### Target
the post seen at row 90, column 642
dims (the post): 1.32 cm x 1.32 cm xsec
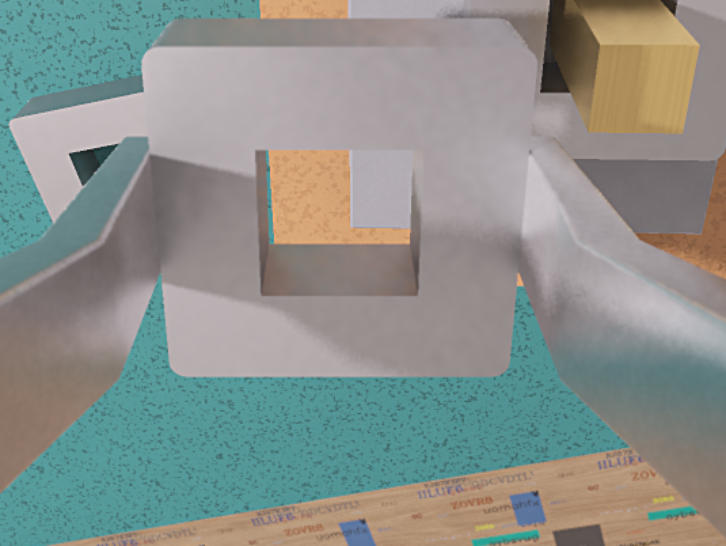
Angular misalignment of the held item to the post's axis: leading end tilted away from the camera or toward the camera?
away
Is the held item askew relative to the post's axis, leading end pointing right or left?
left
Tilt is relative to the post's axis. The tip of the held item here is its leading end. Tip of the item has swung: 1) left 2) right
1
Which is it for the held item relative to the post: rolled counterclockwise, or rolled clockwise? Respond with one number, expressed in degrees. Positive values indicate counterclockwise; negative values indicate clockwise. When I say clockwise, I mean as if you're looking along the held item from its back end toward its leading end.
-1
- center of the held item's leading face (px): x=339, y=179
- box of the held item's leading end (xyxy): [163, 17, 515, 318]
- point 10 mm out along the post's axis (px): x=661, y=120
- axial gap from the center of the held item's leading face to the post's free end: 9.9 mm
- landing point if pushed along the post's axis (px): x=343, y=146
